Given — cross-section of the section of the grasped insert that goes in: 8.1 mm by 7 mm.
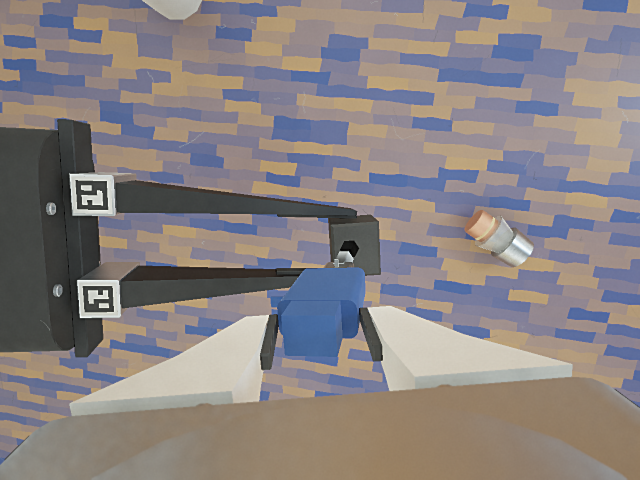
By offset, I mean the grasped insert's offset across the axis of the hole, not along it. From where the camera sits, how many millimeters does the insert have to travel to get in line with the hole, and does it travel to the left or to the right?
3.1 mm, to the right

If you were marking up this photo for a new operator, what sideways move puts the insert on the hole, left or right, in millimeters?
Right, 3.1 mm

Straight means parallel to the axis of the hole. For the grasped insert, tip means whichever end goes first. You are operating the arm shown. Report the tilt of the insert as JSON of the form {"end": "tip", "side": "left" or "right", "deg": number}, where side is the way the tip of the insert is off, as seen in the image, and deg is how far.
{"end": "tip", "side": "right", "deg": 12}

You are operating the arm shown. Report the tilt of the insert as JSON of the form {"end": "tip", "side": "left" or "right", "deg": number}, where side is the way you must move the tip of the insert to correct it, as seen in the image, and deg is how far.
{"end": "tip", "side": "left", "deg": 12}

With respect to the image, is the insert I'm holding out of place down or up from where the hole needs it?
down

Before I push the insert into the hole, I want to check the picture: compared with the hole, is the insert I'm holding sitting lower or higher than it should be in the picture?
lower
